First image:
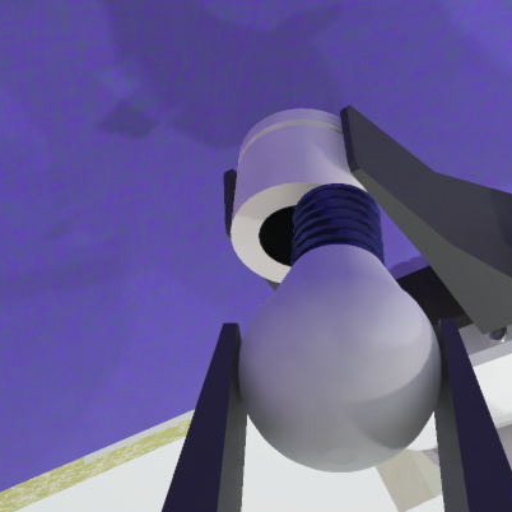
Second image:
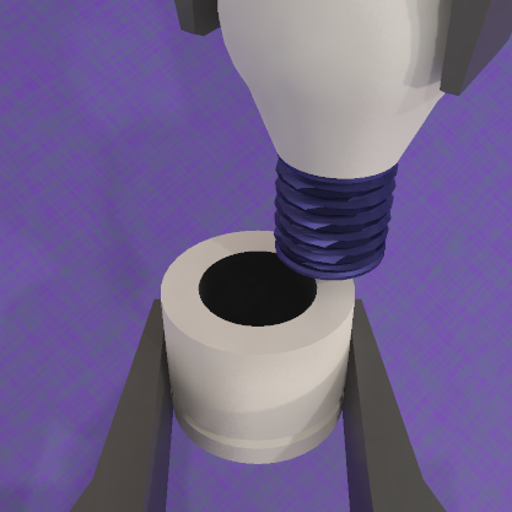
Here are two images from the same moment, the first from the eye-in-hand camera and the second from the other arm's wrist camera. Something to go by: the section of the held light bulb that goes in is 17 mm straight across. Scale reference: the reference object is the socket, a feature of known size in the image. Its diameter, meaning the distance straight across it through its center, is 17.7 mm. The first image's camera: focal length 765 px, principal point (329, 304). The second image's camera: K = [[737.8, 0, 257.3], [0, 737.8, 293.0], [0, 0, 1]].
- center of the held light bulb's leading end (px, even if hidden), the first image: (336, 215)
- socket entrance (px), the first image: (302, 237)
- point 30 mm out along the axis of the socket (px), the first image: (300, 356)
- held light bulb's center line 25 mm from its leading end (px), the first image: (338, 314)
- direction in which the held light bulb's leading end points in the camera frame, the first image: [-0.01, -0.74, 0.68]
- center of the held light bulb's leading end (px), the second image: (329, 249)
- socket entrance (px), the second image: (257, 286)
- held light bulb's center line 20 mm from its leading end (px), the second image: (339, 126)
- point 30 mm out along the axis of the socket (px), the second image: (257, 98)
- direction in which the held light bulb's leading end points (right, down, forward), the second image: [-0.01, 0.78, 0.63]
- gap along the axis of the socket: 3.7 mm
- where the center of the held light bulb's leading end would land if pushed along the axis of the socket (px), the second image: (327, 268)
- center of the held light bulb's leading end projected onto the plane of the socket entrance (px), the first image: (336, 202)
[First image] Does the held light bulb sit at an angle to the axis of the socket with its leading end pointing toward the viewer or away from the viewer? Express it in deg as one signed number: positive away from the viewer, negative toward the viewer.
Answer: +1
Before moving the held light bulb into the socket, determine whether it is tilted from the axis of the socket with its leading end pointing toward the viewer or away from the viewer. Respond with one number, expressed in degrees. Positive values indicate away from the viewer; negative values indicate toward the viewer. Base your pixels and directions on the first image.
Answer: +1
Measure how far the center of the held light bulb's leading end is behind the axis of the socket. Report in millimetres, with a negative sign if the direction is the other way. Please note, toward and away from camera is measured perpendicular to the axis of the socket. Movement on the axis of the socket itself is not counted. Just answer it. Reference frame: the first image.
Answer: -9.4
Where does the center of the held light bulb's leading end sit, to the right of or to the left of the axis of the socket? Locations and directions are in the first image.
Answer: right
